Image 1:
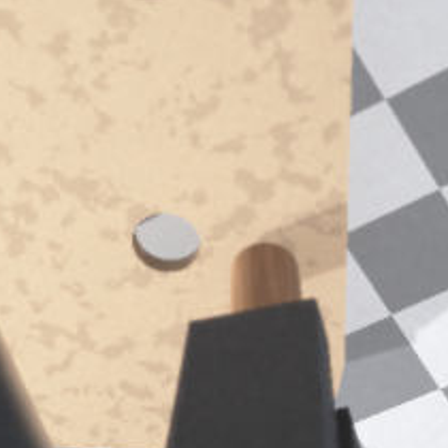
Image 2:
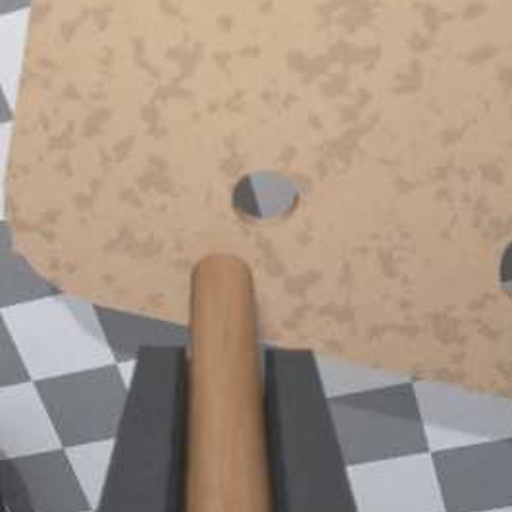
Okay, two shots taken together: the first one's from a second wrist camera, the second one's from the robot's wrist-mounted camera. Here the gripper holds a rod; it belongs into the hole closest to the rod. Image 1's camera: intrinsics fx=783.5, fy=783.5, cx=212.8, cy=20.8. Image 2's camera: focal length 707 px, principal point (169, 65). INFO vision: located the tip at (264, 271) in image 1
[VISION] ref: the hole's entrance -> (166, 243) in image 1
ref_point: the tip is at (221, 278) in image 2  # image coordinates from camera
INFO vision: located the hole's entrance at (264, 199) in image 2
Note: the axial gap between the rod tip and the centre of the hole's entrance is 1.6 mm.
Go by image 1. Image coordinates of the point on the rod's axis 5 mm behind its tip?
(266, 298)

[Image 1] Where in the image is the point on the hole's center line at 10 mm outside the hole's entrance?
(154, 298)

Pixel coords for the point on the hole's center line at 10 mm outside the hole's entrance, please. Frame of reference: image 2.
(269, 244)

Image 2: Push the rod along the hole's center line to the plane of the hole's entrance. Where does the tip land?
(221, 271)

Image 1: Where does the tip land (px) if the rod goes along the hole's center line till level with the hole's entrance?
(264, 263)

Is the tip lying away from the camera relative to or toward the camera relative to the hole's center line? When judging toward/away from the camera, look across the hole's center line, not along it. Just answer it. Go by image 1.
Away

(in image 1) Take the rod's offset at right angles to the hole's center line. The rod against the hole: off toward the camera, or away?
away

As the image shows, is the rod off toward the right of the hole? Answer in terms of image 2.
No

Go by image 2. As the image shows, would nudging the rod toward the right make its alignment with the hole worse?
No
